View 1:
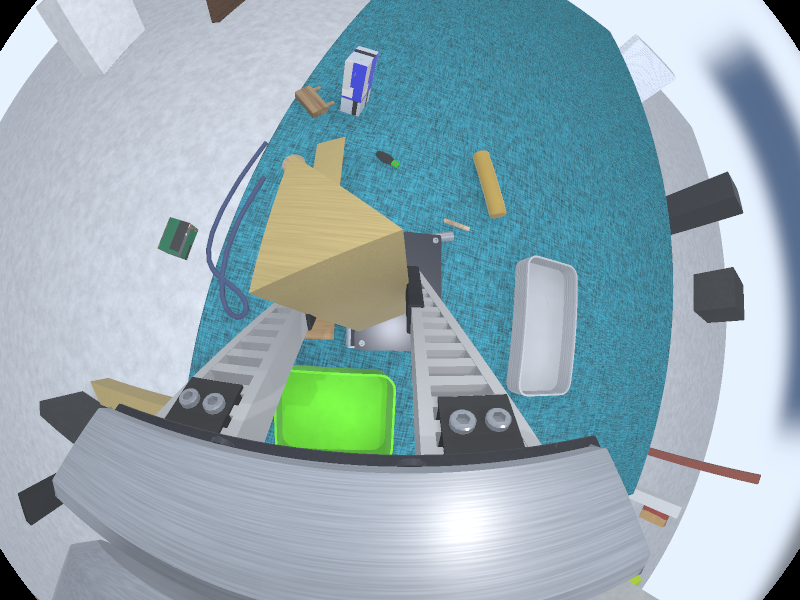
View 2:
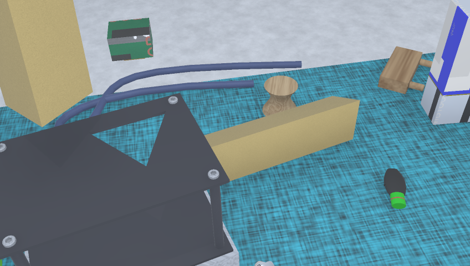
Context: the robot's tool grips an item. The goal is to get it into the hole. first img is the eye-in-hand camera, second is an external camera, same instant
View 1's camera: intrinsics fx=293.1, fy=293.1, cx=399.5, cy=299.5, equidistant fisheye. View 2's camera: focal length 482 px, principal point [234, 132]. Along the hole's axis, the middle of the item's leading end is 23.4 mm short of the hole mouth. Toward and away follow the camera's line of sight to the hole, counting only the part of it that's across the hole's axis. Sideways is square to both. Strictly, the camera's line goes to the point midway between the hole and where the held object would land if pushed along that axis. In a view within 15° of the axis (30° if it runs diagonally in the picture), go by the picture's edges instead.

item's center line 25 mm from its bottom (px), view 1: [374, 300]
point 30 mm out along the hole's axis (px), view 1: [394, 258]
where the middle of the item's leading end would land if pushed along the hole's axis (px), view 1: [374, 308]
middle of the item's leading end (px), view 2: [47, 107]
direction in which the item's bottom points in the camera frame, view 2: [0.07, 0.90, 0.43]
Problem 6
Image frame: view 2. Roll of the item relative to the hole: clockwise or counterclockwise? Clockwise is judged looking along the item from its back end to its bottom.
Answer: clockwise
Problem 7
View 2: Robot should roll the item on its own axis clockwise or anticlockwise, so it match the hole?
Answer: anticlockwise
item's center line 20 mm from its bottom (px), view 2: [36, 64]
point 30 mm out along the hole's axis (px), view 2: [122, 86]
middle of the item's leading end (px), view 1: [379, 306]
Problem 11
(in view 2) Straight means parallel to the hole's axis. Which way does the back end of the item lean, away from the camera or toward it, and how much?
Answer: Away from the camera, 16 degrees.
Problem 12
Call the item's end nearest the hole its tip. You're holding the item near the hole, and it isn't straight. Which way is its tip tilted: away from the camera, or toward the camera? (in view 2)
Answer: toward
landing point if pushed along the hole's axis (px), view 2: [61, 144]
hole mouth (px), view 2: [133, 135]
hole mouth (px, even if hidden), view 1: [386, 266]
